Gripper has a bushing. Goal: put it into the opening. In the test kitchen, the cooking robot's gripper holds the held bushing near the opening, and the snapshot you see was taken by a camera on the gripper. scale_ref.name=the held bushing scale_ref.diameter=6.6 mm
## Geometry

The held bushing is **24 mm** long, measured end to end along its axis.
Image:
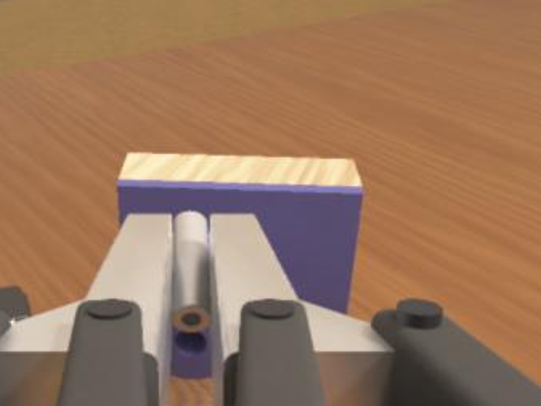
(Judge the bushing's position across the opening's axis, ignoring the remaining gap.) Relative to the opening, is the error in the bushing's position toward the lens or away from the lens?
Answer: Toward the lens
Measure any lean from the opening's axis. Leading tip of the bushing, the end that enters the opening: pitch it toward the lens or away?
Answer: Away
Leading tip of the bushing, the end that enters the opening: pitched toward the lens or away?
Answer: Toward the lens
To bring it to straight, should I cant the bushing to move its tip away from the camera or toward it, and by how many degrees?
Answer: Tip away from the camera, 10°
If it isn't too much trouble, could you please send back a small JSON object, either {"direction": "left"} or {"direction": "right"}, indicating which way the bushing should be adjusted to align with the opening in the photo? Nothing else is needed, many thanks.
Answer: {"direction": "right"}
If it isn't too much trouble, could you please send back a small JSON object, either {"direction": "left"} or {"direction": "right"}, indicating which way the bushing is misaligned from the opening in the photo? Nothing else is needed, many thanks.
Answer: {"direction": "left"}
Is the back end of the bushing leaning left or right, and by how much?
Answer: Right, 6°
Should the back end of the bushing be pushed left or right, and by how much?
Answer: Left, 6°
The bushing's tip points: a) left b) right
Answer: a
